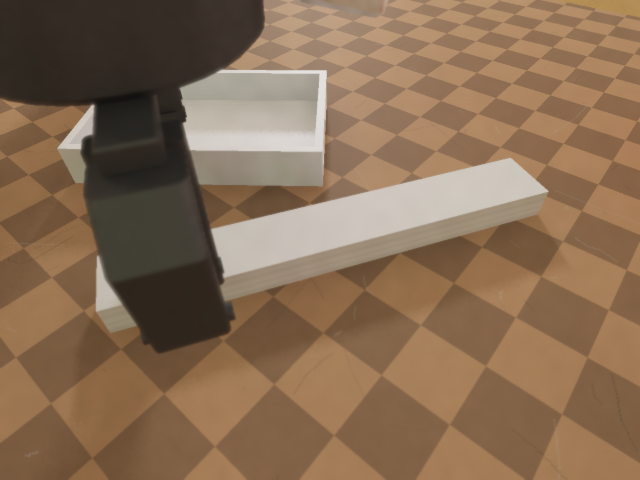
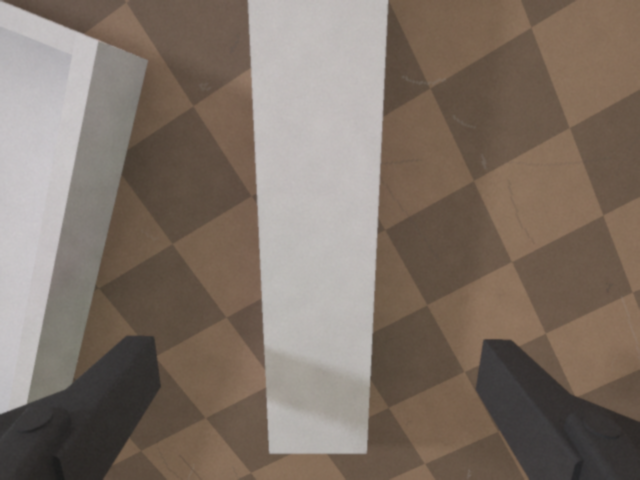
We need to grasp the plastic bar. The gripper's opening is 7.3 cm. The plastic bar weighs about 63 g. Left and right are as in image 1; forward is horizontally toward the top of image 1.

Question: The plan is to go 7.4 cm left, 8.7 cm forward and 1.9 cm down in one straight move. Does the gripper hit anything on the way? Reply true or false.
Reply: true
